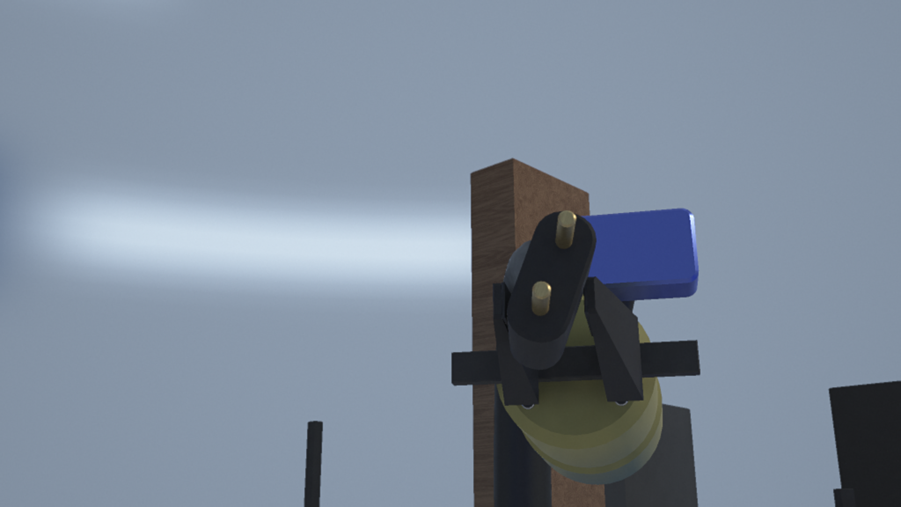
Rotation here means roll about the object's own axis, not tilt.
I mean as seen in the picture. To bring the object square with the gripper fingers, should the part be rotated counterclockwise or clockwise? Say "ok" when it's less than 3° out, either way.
Counterclockwise
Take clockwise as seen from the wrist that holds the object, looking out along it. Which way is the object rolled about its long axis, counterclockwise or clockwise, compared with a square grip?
Counterclockwise
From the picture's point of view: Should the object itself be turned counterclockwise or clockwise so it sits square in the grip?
Counterclockwise
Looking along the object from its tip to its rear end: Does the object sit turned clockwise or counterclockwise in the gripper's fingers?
Clockwise
